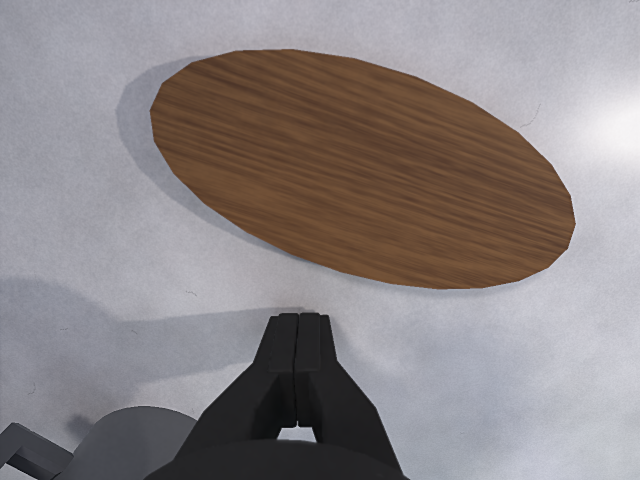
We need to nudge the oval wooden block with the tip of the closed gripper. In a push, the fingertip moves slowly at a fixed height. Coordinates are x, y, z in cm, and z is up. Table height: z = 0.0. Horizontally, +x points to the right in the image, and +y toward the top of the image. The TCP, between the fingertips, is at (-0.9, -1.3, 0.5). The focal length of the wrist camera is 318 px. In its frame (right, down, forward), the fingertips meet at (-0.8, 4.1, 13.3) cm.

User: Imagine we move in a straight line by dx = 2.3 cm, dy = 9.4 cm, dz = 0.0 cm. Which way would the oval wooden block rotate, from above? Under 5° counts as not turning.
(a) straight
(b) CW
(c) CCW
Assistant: b

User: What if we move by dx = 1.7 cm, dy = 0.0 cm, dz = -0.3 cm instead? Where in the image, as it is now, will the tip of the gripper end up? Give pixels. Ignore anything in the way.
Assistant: (341, 333)
